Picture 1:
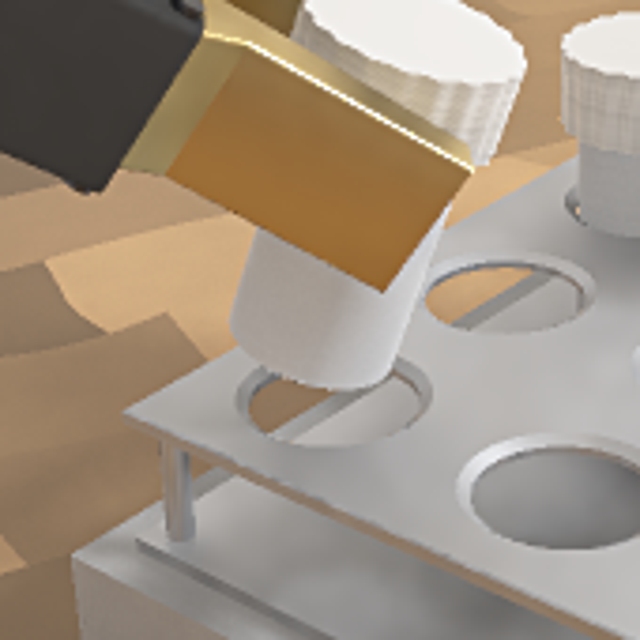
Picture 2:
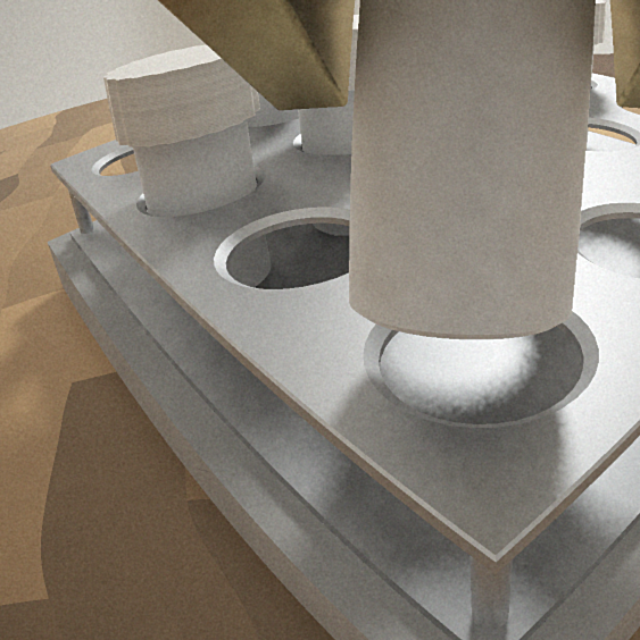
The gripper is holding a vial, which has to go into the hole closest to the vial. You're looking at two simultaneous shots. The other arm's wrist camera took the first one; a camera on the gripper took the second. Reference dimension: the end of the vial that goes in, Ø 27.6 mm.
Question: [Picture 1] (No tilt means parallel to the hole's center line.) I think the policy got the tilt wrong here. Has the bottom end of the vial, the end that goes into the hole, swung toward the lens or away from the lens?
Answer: away

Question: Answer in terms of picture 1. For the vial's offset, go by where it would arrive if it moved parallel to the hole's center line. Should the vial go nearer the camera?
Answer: Yes

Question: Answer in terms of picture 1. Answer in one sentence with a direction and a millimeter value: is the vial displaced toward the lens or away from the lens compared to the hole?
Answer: It is displaced 2.5 mm away from the lens.

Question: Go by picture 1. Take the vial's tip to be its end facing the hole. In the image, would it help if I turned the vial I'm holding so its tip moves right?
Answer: Yes

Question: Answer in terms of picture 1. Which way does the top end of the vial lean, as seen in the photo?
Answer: Right

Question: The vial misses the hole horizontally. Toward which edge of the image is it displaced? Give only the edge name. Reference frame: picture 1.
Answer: left

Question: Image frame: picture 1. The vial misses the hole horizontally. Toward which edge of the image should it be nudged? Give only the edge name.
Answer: right

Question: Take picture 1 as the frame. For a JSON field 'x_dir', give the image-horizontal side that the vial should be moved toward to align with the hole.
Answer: right
